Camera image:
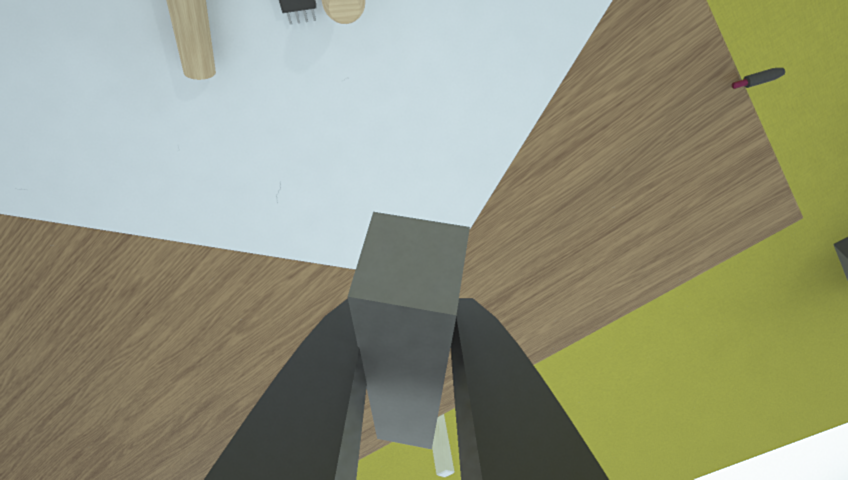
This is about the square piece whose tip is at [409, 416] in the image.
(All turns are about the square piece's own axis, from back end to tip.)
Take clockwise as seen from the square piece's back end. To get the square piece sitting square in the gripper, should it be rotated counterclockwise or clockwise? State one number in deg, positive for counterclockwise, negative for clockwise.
10

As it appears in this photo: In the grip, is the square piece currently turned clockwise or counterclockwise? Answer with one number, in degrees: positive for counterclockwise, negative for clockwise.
-10

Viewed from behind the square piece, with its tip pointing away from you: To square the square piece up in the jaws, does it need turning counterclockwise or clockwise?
Counterclockwise
